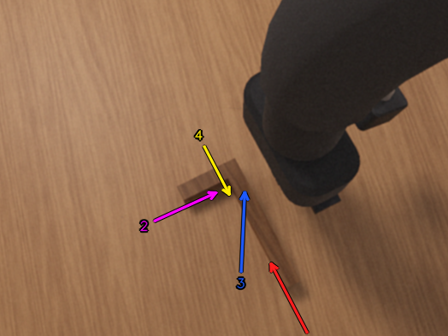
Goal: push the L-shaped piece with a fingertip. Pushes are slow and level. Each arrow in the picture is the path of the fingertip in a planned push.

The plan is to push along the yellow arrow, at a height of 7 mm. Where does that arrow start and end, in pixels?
From (204, 146) to (229, 194)

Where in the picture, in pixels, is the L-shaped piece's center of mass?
(244, 212)

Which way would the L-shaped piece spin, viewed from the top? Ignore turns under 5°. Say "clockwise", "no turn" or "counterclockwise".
no turn
